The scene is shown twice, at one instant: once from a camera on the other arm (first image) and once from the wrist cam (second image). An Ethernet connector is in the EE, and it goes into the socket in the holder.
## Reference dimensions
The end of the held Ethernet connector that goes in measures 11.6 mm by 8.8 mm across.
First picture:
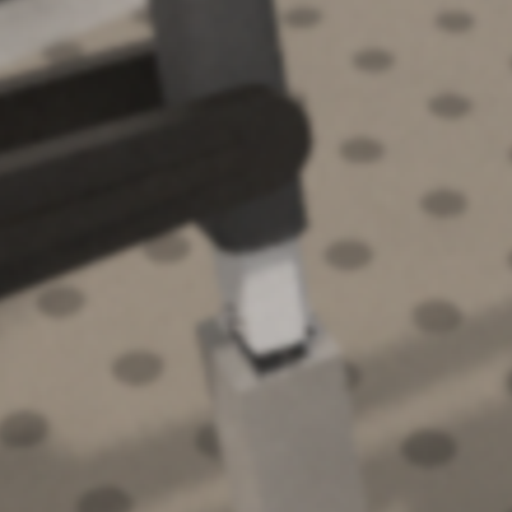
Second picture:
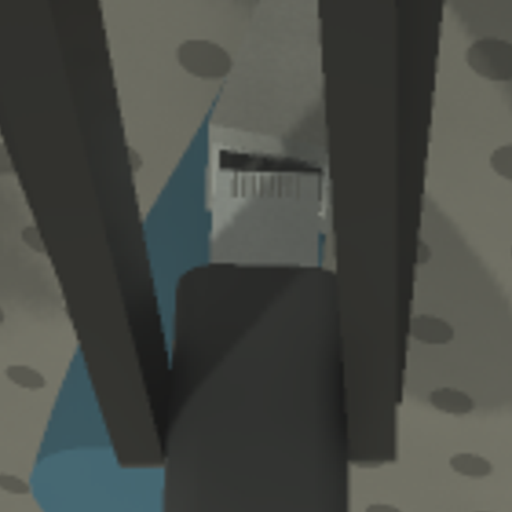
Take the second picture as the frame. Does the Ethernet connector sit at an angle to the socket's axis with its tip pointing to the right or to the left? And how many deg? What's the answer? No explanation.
13.3° left
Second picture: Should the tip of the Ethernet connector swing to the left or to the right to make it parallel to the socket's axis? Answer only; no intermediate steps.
right
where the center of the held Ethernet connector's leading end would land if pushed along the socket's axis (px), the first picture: (266, 338)
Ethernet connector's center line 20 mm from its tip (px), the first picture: (240, 184)
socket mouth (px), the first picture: (267, 337)
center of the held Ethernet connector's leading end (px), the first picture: (264, 329)
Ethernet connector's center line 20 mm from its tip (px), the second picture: (261, 333)
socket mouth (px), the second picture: (270, 180)
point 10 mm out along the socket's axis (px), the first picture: (256, 277)
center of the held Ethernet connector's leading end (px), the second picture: (266, 189)
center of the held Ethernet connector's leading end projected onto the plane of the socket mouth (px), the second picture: (270, 179)
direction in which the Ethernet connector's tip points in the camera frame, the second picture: [-0.02, -0.89, 0.45]
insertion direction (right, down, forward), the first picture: [0.08, 0.83, 0.56]
